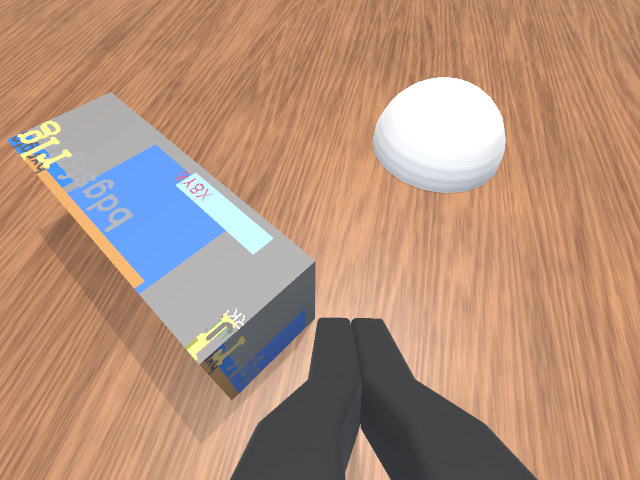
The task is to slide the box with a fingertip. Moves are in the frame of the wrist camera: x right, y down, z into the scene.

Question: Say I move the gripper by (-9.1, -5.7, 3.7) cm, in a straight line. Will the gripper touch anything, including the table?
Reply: Yes

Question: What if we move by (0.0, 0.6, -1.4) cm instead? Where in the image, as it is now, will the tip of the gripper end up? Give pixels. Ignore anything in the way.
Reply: (354, 380)

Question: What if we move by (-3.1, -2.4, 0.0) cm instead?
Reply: (242, 258)
